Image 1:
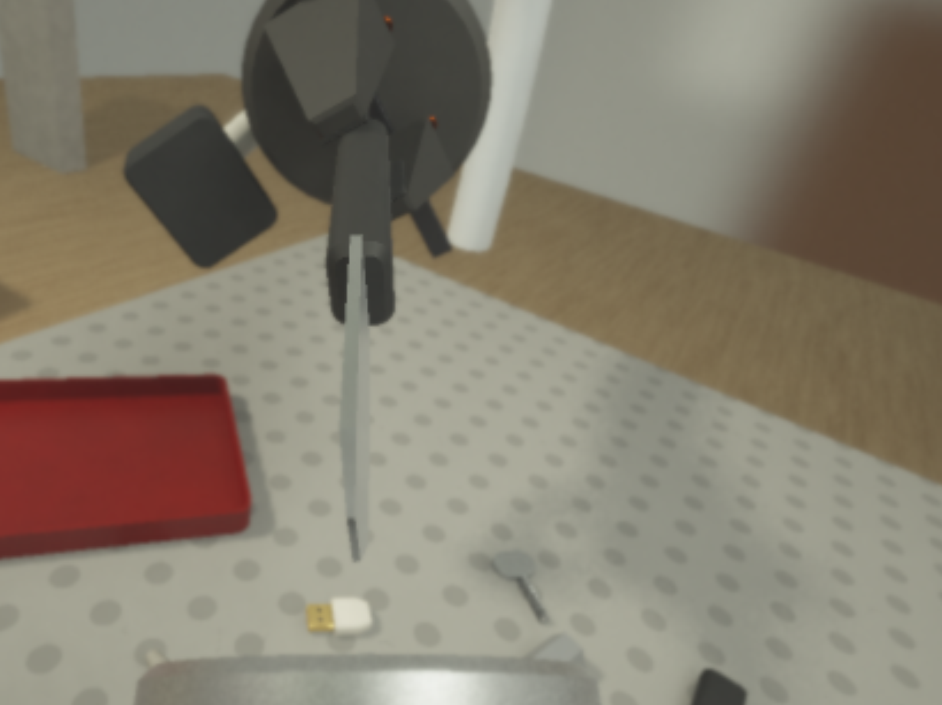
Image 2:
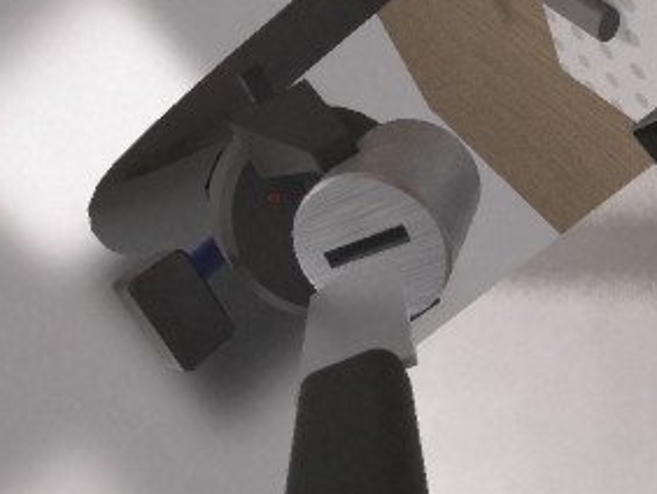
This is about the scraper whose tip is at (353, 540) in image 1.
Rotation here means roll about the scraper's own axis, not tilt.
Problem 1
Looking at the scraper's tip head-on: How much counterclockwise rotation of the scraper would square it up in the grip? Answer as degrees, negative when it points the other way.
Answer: 24
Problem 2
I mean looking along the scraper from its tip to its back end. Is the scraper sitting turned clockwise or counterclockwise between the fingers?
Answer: clockwise
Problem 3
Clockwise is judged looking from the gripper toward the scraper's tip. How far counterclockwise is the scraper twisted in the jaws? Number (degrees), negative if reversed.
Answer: 24
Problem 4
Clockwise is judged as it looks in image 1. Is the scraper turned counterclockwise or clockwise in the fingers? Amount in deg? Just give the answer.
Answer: clockwise, 24 deg
